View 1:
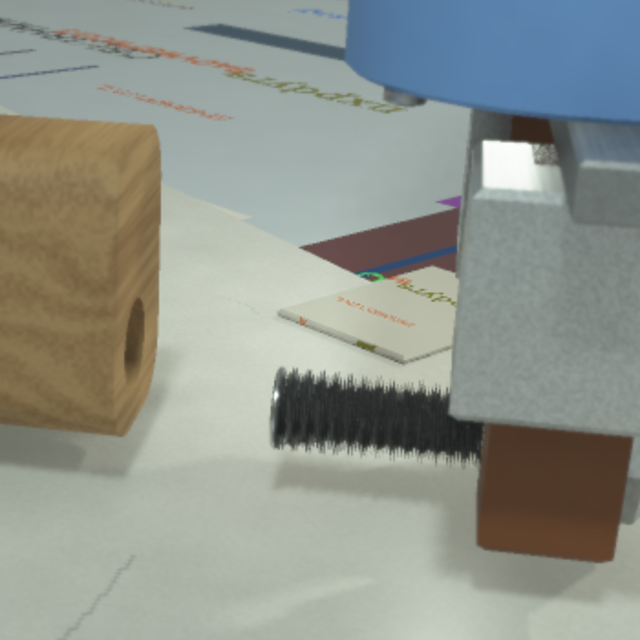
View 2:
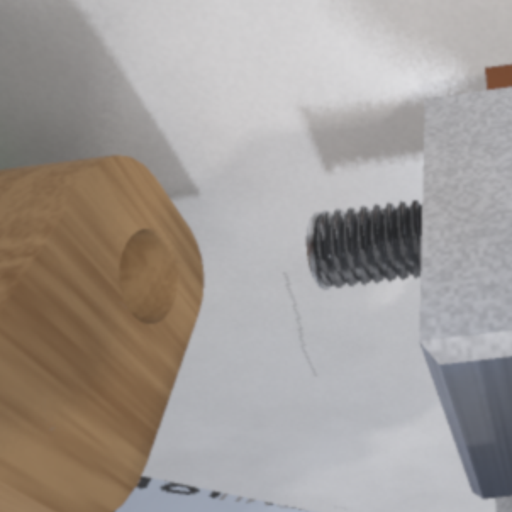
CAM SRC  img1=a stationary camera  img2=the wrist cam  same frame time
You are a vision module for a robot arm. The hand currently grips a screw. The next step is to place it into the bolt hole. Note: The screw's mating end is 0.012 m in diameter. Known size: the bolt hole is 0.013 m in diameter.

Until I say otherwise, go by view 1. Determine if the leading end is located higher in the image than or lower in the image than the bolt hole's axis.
Lower
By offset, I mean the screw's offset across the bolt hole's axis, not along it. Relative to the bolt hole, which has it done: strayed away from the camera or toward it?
toward
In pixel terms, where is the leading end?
[275, 407]
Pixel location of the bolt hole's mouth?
[134, 343]
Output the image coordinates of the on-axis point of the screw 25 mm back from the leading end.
[458, 425]
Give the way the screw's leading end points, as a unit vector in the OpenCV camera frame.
[-0.98, -0.10, 0.16]
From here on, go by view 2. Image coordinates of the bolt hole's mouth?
[150, 275]
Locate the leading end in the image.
[319, 250]
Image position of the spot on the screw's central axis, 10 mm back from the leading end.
[385, 242]
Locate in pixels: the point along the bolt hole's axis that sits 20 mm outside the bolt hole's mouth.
[294, 258]
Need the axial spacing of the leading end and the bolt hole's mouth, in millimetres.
21 mm
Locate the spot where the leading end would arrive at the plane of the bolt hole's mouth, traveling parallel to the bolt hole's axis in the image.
[181, 267]
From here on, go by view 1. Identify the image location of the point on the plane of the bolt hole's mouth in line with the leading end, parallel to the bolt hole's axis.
[126, 392]
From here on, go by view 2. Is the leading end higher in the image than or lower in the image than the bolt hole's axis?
Higher
